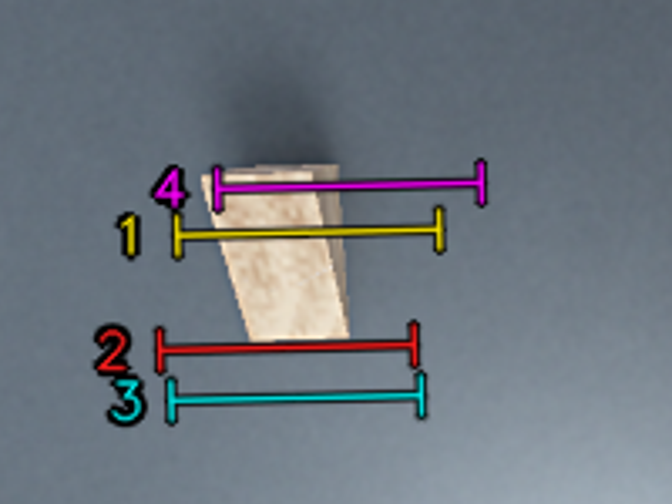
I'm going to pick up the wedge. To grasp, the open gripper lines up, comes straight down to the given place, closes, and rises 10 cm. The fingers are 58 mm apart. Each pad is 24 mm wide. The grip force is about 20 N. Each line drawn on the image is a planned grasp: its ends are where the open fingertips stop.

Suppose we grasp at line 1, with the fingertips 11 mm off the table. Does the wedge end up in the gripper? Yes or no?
Yes
